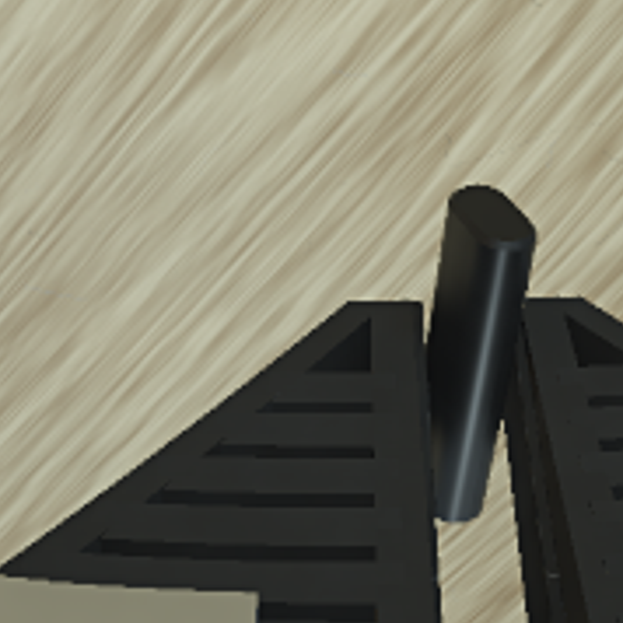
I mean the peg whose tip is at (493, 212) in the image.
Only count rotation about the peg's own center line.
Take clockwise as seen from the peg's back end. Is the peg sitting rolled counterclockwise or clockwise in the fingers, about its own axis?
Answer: clockwise
